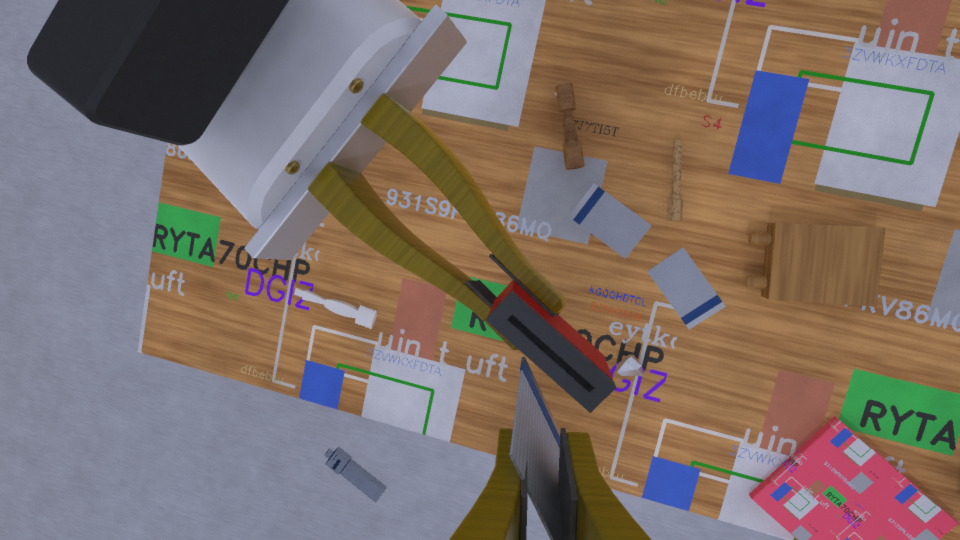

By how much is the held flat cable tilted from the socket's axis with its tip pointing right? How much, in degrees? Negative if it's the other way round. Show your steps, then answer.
Tip at (546, 406)
50 mm back along its center line: (547, 527)
If it were straight, that would be at (550, 520)
The difference has a component of 3.3 px left
At about 5.9 px/mm, that's 3.3 / 5.9 = 0.6 mm
Its back end leans asin(0.6 / 50) = 1° that way, so its tip points right
Final answer: 1
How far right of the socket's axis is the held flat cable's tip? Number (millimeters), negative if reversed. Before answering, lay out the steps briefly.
Tip at (546, 406), socket at (551, 354)
Gap along the axis ≈ 11.3 mm
Pushed straight in, it lands at (546, 391)
Its miss has a component of 6.2 px left
Scale that way ≈ 3.63 px/mm
Offset = 6.2 / 3.63 = 1.7 mm
Final answer: -1.7
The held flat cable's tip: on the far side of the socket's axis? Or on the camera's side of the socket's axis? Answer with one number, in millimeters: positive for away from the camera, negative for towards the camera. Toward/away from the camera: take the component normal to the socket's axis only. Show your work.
Tip at (546, 406), socket at (551, 354)
Gap along the axis ≈ 11.3 mm
Pushed straight in, it lands at (546, 391)
Its miss has a component of 36.9 px away from the camera
Scale that way ≈ 3.47 px/mm
Offset = 36.9 / 3.47 = 10.6 mm
Final answer: 10.6
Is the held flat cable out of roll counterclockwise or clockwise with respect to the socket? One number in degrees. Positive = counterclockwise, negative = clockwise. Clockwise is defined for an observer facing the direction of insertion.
-23
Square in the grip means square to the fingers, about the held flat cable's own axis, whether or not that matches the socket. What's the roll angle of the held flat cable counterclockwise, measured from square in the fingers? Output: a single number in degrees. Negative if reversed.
26
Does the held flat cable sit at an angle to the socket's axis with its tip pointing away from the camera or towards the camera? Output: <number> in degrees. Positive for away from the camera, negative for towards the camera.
-2
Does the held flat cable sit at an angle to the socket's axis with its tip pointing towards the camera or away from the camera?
towards
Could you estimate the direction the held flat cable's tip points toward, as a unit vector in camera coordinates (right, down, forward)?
[0.12, -0.17, 0.98]
